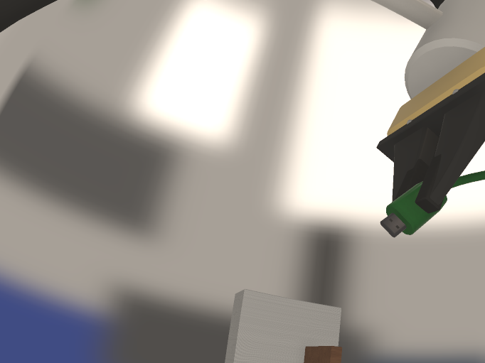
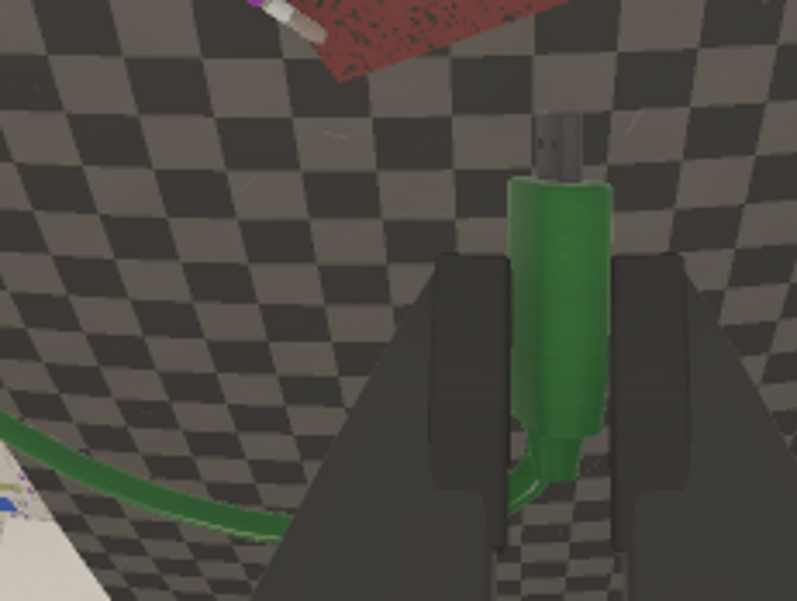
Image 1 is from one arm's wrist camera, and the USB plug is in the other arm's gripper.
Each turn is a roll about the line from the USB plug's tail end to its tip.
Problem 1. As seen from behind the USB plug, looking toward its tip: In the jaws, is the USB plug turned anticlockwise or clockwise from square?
clockwise
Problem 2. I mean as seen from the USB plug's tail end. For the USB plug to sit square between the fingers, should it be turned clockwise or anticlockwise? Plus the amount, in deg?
22.0° anticlockwise
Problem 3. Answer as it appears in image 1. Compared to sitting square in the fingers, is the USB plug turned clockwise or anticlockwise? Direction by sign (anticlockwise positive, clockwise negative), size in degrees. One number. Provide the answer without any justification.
22.0
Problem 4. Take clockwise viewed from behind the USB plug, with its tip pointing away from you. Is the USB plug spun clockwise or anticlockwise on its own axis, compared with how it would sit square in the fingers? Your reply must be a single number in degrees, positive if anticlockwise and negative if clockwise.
-22.0
